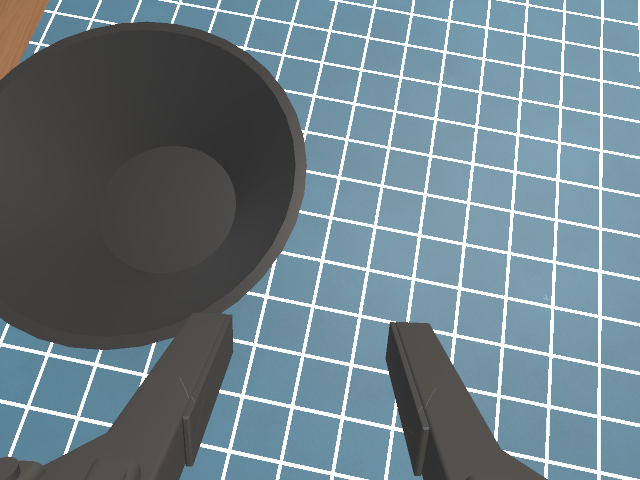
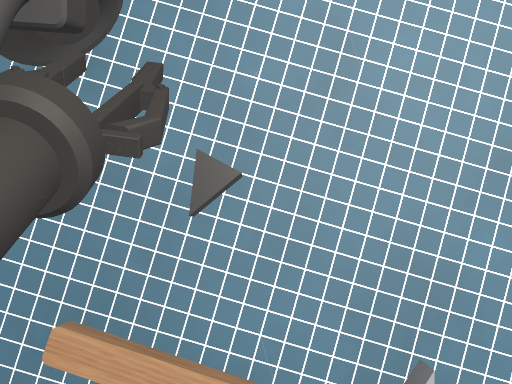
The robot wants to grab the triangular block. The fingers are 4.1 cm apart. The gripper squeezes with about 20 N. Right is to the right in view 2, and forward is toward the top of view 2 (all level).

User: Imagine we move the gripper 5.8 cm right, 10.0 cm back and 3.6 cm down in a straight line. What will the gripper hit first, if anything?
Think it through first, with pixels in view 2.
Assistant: Path of the gripper's tip: (116, 65) to (208, 218)
Height above the table: 4.4 cm to 0.8 cm
After 5.2 cm, a finger hits the triangular block at (196, 148).
Answer: The triangular block
